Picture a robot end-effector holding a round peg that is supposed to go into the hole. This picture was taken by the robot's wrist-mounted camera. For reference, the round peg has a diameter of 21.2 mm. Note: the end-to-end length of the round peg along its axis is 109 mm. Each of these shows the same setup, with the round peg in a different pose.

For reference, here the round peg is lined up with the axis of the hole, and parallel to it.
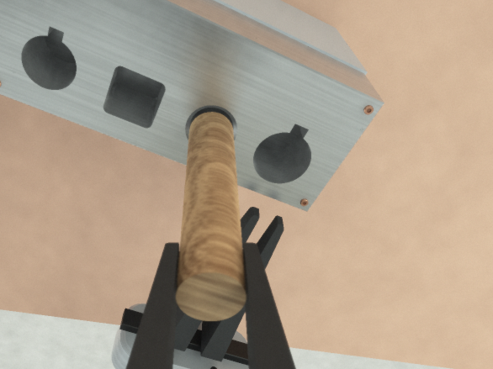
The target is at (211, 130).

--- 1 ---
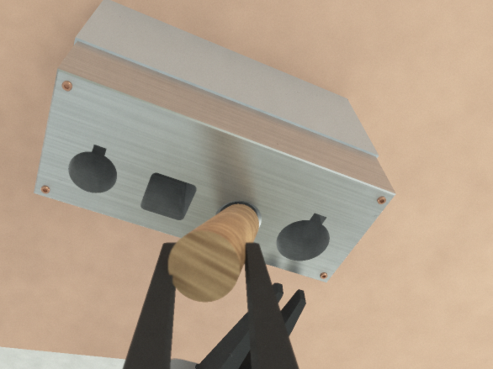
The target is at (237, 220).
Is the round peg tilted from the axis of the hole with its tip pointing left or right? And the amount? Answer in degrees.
6° right

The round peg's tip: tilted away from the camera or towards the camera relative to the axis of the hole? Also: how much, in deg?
32° away

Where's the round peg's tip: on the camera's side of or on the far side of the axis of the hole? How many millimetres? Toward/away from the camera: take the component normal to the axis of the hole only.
2.9 mm to the camera's side
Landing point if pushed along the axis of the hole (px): (237, 215)
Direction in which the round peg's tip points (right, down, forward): [0.15, -0.14, 0.98]

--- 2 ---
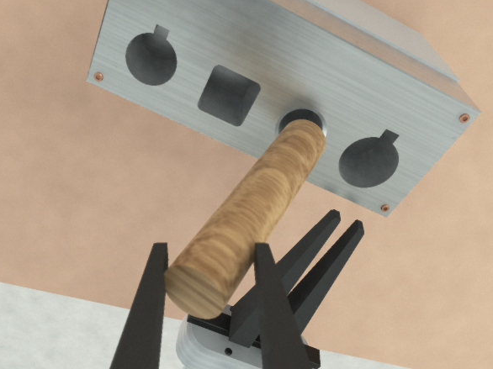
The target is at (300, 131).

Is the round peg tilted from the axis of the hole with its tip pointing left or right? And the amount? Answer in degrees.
21° right

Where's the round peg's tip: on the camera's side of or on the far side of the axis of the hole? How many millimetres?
1.9 mm to the camera's side
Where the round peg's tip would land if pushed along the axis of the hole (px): (301, 127)
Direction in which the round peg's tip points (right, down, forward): [0.45, -0.57, 0.69]

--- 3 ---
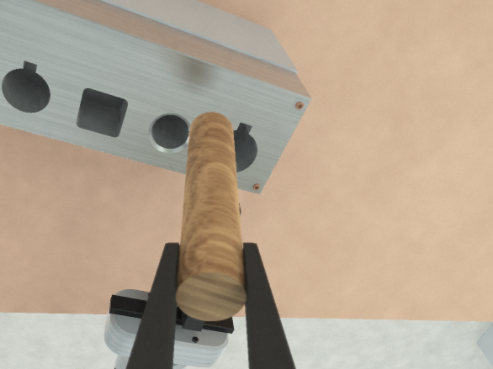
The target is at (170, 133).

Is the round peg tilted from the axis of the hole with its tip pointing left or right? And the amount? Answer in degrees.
6° right

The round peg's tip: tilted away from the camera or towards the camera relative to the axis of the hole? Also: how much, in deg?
2° away

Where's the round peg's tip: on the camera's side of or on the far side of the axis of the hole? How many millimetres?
18.9 mm to the camera's side
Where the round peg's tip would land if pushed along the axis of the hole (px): (203, 97)
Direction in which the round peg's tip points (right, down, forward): [0.00, -0.63, 0.77]
